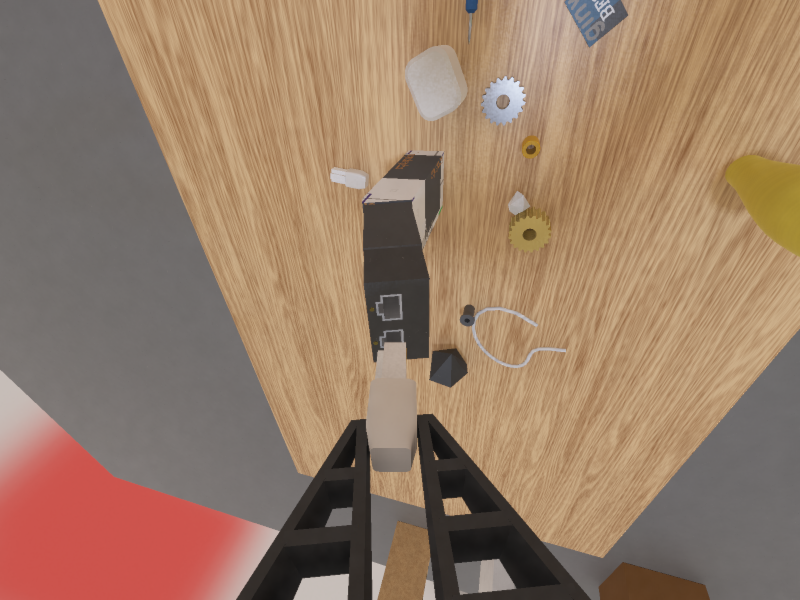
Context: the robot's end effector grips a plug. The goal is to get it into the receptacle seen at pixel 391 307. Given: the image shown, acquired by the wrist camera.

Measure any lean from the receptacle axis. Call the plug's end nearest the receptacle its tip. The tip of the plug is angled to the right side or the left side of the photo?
It is angled to the right side.

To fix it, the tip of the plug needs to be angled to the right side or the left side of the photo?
It needs to be angled to the left side.

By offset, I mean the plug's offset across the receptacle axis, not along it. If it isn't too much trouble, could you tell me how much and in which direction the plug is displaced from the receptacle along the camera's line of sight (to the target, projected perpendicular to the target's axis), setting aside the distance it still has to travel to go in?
13.2 mm toward the camera
